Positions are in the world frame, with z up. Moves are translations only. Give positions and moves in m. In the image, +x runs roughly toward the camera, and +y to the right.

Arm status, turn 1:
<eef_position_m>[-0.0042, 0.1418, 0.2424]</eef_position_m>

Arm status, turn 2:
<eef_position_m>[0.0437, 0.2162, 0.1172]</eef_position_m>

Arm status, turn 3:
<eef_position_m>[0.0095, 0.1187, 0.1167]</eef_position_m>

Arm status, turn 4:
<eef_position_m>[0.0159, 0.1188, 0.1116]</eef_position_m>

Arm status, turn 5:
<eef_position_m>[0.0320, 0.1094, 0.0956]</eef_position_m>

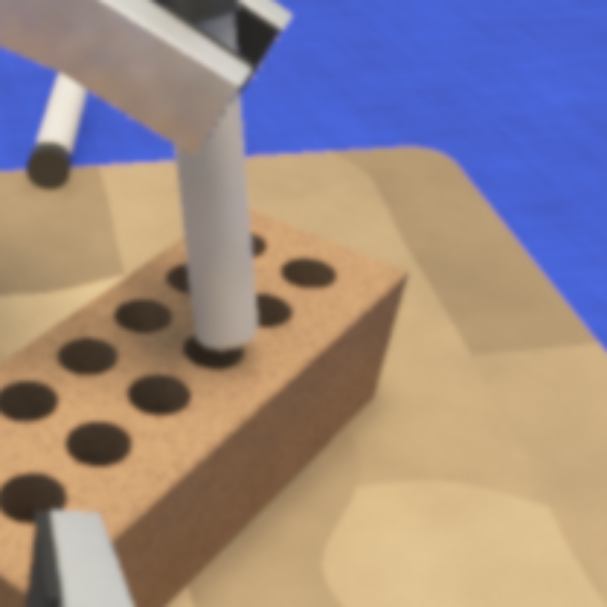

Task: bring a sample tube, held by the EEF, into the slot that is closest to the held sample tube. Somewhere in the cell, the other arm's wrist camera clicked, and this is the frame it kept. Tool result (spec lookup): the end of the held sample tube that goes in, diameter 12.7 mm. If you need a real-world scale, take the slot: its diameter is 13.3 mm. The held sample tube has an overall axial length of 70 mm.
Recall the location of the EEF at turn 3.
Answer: [0.0095, 0.1187, 0.1167]
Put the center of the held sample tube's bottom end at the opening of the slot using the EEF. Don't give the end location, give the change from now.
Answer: [-0.0020, -0.0022, -0.0054]
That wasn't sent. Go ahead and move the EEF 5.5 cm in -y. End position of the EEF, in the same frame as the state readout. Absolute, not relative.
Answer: [0.0320, 0.0544, 0.0956]
